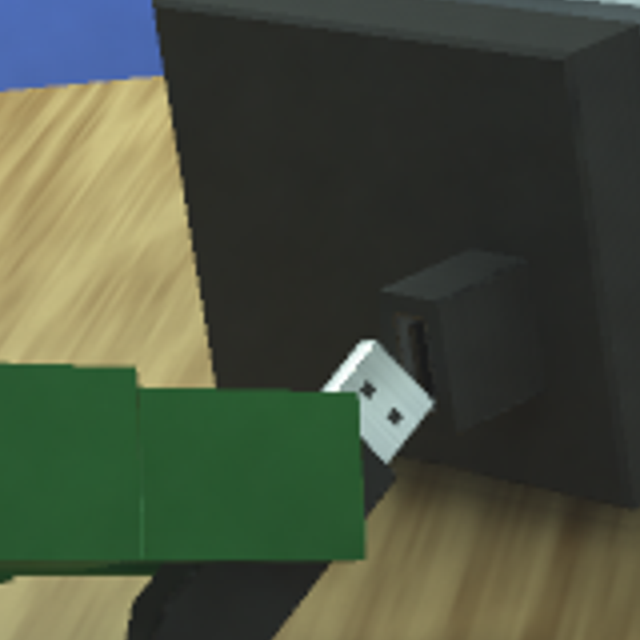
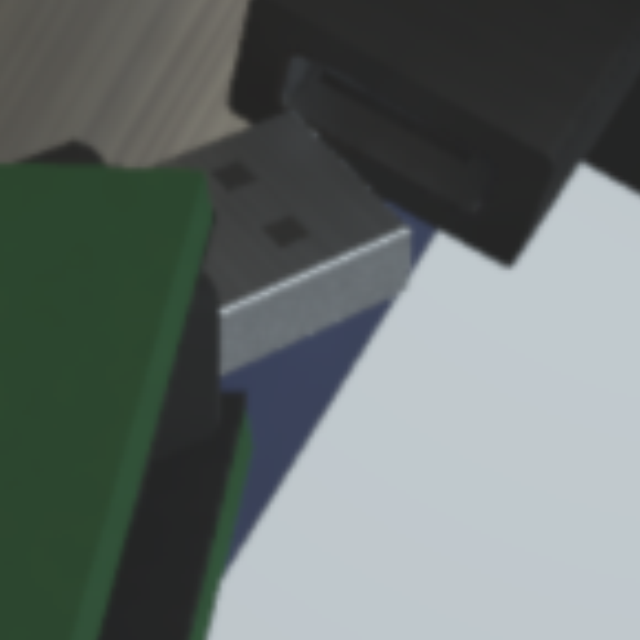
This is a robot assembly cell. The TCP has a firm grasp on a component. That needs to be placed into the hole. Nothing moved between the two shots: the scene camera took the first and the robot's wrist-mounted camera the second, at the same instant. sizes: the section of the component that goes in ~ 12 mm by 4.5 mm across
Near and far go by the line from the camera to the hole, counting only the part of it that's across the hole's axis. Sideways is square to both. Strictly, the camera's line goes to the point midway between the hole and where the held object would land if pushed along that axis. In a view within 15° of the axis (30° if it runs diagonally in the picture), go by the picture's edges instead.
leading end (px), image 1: x=398, y=372
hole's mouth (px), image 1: x=416, y=363
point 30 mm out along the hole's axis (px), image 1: x=250, y=442
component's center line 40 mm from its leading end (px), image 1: x=215, y=604
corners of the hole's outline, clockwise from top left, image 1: x=396, y=315, x=423, y=321, x=437, y=411, x=409, y=405
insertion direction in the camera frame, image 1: [0.66, -0.29, 0.70]
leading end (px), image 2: x=350, y=197
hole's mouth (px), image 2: x=384, y=134
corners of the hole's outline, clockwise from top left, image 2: x=293, y=51, x=493, y=164, x=474, y=215, x=279, y=105
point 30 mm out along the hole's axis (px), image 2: x=64, y=570
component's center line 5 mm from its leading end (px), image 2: x=270, y=231
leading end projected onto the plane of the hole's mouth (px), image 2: x=388, y=145
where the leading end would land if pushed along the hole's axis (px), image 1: x=420, y=361
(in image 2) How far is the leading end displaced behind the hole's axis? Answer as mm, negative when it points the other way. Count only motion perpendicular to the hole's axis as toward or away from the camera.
0.7
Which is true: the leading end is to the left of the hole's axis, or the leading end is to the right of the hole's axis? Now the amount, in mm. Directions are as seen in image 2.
right, 0.5 mm
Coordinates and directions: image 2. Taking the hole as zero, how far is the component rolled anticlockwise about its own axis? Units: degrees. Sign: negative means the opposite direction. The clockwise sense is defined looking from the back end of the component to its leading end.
18
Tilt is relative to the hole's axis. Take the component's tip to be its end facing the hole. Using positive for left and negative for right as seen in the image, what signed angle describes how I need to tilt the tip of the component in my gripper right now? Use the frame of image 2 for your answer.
28°
